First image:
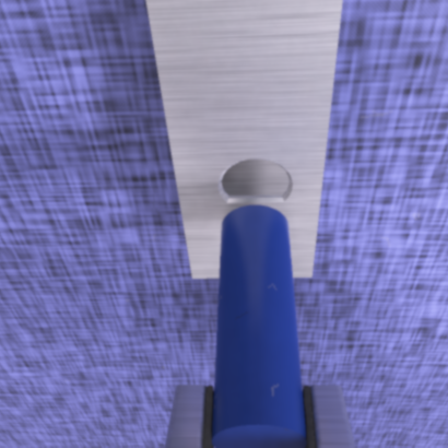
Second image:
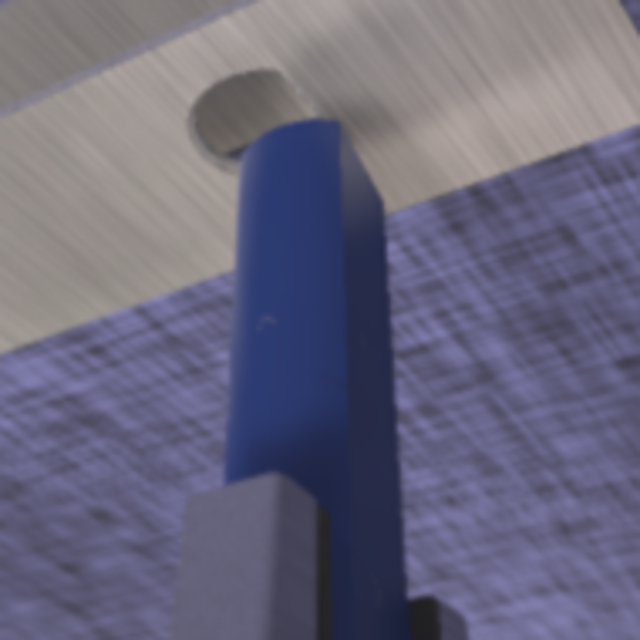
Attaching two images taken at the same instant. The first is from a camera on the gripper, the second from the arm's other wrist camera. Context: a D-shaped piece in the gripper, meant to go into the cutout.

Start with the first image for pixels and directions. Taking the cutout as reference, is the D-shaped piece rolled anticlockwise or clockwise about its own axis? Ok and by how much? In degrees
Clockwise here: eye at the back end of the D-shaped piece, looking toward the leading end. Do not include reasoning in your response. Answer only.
clockwise, 10°

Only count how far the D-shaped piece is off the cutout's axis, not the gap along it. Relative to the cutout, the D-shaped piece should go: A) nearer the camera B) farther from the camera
A

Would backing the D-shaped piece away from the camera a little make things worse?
Yes

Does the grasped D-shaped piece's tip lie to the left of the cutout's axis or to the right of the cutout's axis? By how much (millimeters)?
0 mm
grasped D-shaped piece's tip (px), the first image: (254, 227)
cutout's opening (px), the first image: (255, 186)
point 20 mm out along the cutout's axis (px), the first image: (256, 240)
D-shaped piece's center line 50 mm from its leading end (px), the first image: (258, 406)
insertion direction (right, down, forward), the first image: [0.03, -0.70, 0.72]
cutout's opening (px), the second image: (272, 128)
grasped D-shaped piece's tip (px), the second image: (319, 173)
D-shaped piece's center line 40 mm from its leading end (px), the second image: (323, 495)
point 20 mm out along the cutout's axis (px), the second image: (268, 257)
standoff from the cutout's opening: 10 mm
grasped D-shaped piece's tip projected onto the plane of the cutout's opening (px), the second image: (318, 111)
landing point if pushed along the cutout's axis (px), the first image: (254, 202)
